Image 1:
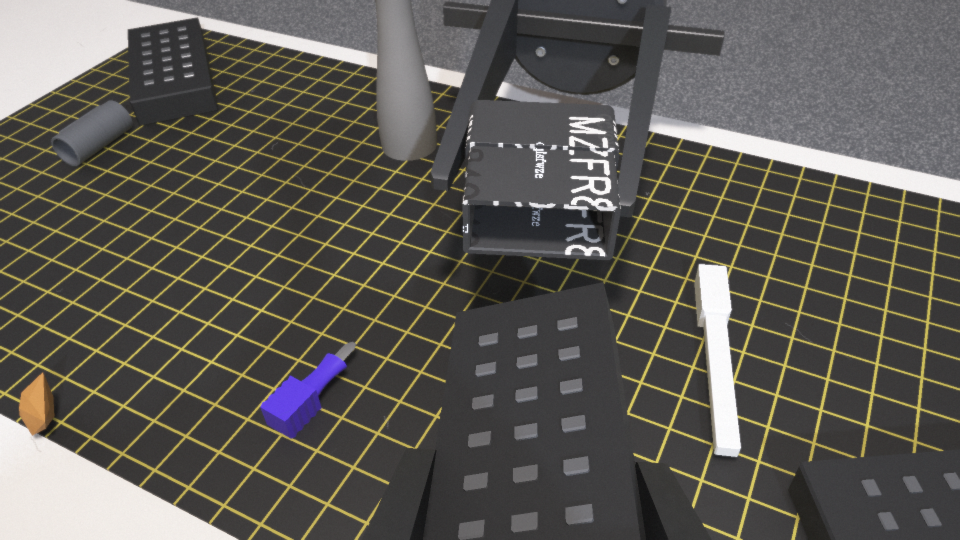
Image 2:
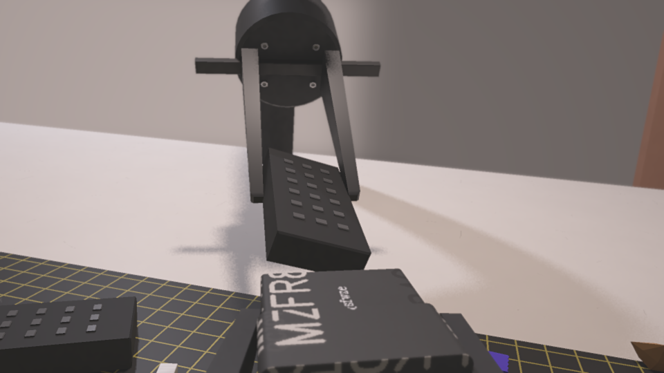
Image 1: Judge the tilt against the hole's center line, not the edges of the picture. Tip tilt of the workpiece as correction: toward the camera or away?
As correction, the tip should be tilted 12° toward the camera.
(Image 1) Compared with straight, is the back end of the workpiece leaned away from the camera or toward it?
Toward the camera
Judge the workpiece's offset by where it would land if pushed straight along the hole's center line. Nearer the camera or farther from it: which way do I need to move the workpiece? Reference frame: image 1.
Farther from it.
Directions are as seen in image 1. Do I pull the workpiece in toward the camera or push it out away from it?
Push it out away from the camera, 0.7 mm.
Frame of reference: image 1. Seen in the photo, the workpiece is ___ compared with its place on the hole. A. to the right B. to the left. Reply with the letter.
B
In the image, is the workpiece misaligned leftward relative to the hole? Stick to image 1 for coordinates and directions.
Yes
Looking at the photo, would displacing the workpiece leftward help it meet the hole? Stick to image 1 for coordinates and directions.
No
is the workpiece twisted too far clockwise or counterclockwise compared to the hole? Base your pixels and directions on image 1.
counterclockwise
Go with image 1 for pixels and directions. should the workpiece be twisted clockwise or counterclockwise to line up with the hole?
clockwise
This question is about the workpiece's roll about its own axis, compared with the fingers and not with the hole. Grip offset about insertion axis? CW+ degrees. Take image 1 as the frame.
-17°
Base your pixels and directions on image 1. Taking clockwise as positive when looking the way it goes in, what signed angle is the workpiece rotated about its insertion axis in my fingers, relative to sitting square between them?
-17°
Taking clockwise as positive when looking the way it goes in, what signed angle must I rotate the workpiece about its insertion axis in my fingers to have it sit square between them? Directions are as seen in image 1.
17°
